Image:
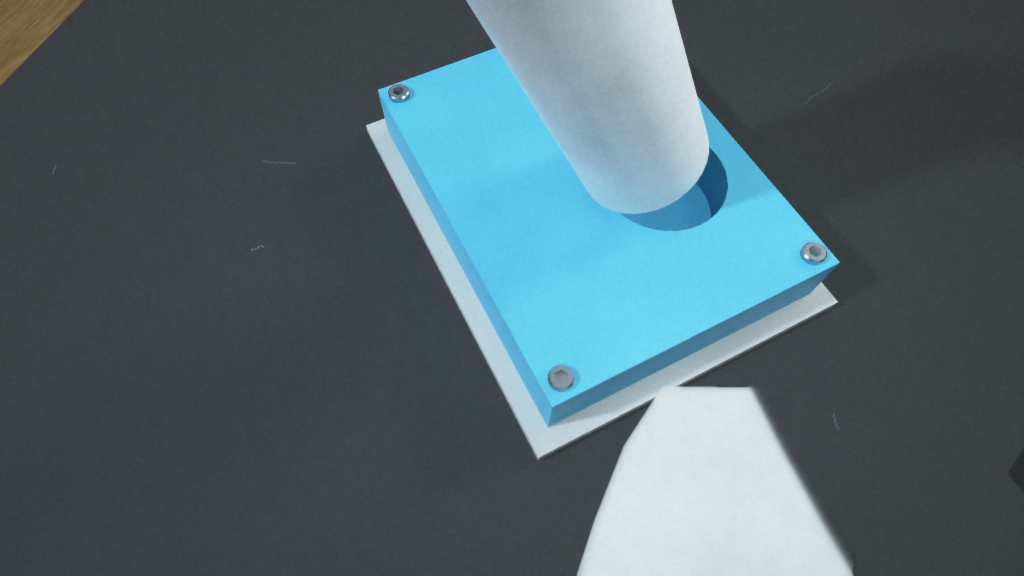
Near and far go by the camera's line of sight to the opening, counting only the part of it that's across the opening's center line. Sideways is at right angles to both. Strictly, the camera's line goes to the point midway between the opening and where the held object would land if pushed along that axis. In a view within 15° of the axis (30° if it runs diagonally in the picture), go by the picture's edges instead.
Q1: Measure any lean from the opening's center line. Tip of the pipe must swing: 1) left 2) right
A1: 1
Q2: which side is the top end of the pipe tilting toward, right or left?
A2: left
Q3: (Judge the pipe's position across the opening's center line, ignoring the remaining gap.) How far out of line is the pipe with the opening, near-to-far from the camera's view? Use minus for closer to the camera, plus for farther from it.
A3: -3.3 mm
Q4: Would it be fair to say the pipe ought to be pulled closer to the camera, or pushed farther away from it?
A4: pushed
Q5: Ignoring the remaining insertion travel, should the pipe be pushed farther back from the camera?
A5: Yes.
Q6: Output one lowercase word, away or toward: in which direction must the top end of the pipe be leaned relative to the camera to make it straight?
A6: away
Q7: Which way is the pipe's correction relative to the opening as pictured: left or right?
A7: Right
